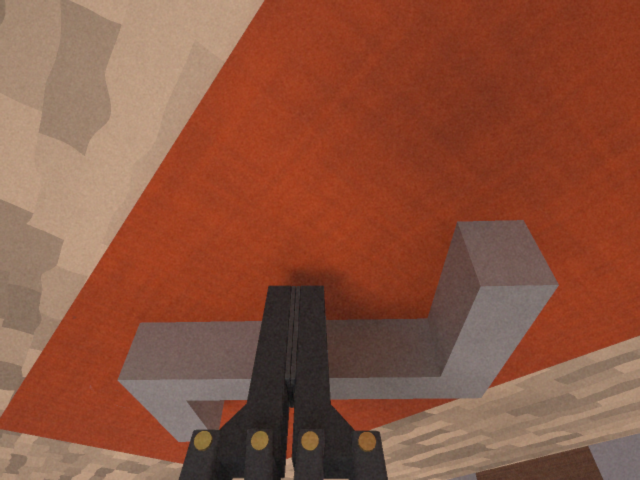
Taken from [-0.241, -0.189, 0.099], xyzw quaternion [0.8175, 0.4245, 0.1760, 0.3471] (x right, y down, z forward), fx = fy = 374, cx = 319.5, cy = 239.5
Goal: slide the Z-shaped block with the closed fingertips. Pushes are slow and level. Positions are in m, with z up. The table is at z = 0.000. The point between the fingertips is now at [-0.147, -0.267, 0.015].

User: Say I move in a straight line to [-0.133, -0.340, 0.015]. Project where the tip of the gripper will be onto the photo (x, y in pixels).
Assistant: [198, 365]

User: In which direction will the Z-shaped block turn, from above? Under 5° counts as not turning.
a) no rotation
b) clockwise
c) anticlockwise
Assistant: c

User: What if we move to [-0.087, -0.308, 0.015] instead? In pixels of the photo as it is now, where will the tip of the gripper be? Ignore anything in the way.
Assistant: [305, 382]

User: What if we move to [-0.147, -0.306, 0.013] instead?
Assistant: [227, 329]

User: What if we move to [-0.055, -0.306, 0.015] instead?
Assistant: [341, 400]
